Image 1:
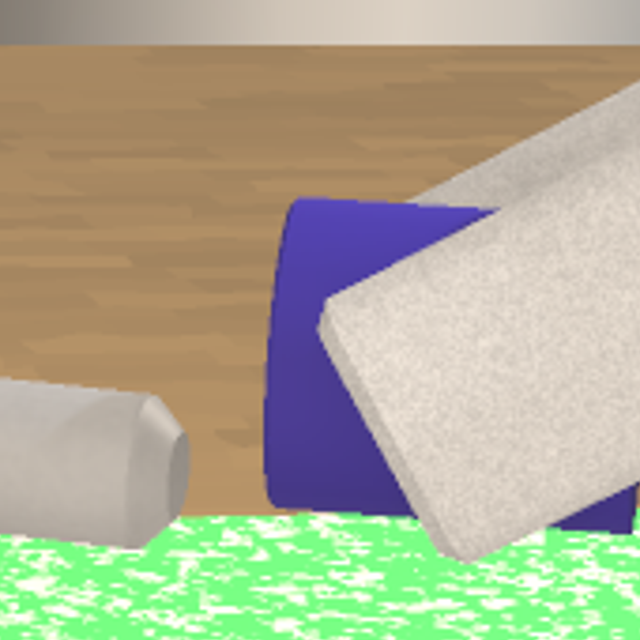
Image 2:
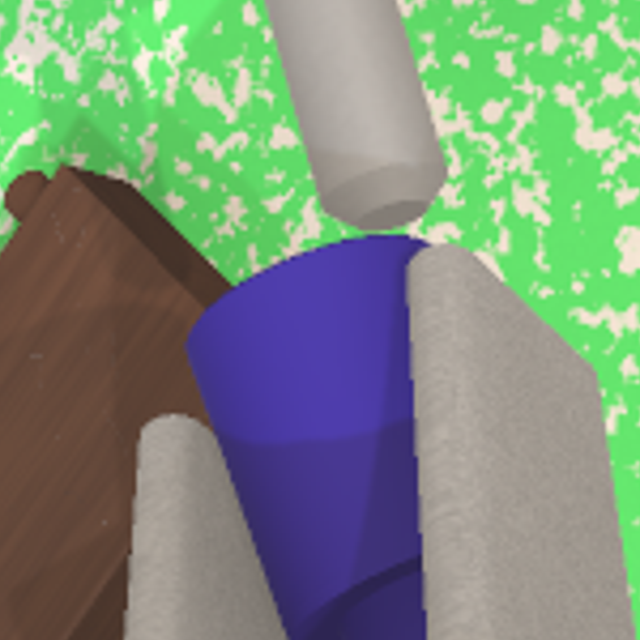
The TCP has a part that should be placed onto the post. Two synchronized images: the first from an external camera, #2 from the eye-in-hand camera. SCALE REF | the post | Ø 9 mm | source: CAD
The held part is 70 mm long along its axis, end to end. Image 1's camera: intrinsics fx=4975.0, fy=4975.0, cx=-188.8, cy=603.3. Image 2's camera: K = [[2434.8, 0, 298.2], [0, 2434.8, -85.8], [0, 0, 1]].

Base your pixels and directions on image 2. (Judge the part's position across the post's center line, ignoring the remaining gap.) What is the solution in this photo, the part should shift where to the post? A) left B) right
B
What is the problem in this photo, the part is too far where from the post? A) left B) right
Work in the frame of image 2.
A
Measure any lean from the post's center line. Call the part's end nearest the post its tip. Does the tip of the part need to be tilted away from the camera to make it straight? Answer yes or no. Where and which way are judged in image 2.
no
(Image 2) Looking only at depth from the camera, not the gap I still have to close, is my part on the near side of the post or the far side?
It's on the near side.
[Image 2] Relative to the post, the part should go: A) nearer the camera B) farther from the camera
B
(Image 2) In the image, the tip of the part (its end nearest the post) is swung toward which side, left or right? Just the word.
left
